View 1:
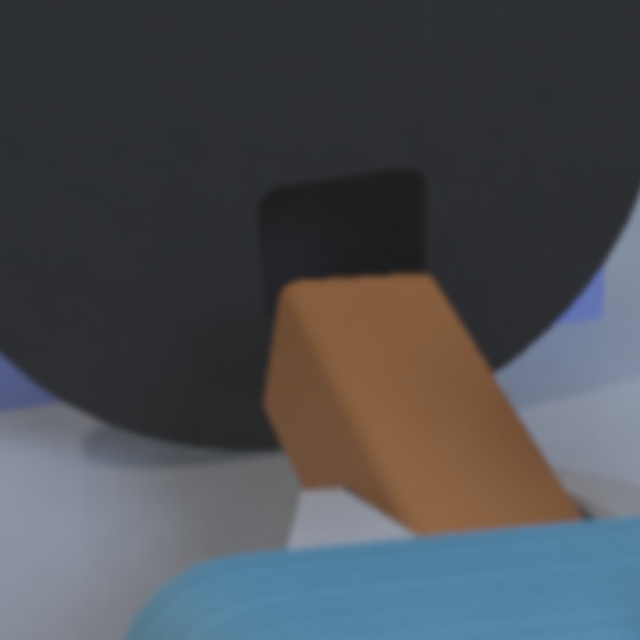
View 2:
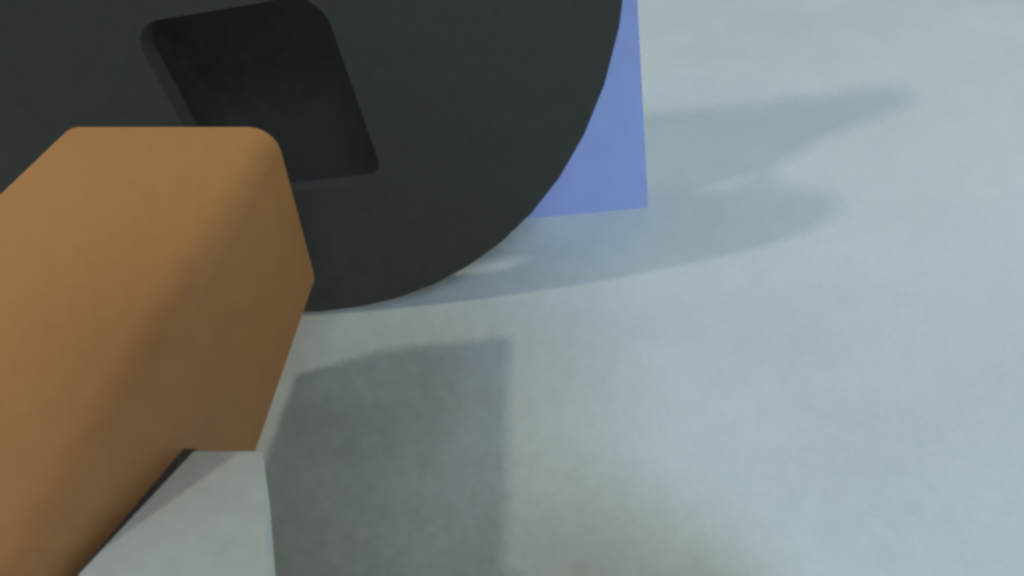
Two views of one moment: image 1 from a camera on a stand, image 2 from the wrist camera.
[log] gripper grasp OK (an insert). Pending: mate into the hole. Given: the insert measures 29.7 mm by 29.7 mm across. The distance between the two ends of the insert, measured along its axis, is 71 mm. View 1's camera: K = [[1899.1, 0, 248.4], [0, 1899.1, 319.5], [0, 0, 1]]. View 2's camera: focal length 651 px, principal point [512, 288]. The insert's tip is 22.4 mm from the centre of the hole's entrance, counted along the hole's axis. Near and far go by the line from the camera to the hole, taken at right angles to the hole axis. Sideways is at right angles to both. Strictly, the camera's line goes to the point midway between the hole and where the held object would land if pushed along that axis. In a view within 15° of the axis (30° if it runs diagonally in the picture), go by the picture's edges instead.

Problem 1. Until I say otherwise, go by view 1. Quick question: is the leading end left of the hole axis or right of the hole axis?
Left
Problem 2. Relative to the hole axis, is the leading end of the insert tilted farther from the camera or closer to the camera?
Closer
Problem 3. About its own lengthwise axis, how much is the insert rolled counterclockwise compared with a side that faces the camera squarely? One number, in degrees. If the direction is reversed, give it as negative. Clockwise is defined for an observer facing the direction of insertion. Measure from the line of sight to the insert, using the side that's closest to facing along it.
-31
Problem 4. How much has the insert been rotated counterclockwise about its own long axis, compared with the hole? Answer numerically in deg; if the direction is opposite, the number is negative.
-10
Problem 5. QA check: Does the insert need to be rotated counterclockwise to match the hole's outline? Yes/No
Yes
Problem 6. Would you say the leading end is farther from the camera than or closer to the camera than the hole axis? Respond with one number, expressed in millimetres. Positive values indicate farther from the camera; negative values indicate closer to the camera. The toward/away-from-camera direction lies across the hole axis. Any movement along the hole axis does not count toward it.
4.7
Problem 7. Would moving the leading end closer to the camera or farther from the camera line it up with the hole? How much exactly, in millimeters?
Closer, 4.7 mm
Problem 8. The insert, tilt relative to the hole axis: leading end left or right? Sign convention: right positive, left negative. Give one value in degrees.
-5
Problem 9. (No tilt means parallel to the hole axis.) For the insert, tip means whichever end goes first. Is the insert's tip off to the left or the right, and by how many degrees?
The left, 5°
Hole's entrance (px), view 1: [344, 250]
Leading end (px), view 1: [349, 346]
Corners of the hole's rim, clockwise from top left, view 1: [255, 189], [427, 164], [429, 308], [265, 333]
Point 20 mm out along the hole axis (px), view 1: [368, 308]
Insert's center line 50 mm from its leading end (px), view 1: [444, 522]
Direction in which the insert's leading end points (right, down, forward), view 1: [-0.27, -0.56, 0.79]
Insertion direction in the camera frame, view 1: [-0.17, -0.55, 0.82]
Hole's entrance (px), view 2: [265, 108]
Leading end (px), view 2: [199, 217]
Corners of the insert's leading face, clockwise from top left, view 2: [53, 126], [274, 126], [318, 291], [137, 291]
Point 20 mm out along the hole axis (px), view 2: [212, 170]
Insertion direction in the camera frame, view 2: [0.10, -0.66, 0.75]
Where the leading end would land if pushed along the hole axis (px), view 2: [258, 143]
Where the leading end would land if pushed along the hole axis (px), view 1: [324, 280]
